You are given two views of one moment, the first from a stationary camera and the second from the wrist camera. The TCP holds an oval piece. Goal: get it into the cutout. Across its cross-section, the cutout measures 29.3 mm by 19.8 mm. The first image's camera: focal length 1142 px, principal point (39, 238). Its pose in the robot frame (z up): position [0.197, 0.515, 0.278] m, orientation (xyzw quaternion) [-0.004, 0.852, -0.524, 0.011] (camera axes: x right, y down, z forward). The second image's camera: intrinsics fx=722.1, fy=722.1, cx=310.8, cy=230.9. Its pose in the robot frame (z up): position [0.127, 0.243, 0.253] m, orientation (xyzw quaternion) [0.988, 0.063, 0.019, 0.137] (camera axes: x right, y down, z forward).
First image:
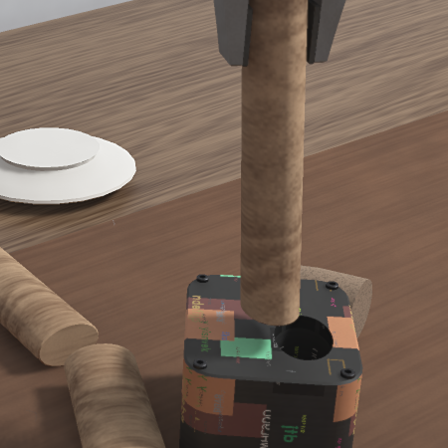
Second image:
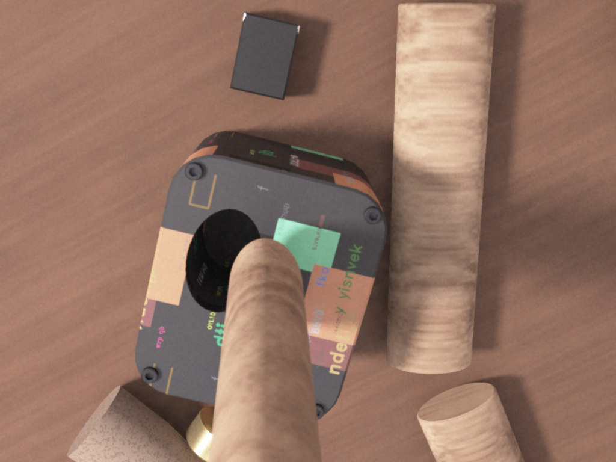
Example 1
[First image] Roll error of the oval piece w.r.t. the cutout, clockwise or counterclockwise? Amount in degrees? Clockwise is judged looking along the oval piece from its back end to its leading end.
15 deg counterclockwise
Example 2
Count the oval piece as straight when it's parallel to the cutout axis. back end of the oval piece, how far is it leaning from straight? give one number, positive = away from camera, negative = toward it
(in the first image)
+4°
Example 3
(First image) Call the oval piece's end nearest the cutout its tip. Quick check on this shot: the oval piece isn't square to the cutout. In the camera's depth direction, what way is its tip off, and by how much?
Toward the camera, 4°
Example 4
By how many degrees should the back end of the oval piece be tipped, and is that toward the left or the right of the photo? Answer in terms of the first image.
4°, toward the right.
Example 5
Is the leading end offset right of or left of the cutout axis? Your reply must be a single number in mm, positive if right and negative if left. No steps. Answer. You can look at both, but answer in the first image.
-12.2
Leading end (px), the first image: (269, 308)
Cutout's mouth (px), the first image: (303, 337)
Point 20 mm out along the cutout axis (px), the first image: (308, 286)
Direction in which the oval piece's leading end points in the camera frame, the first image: [0.06, 0.93, 0.37]
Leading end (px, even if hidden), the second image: (266, 289)
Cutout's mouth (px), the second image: (223, 261)
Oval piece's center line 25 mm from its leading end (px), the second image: (266, 337)
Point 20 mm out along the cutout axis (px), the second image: (215, 288)
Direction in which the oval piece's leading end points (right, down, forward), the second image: [-0.06, -0.36, 0.93]
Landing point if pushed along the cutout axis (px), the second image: (267, 276)
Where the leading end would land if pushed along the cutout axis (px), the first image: (267, 333)
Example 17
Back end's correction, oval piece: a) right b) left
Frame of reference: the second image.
b
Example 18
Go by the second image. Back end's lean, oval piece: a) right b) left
a
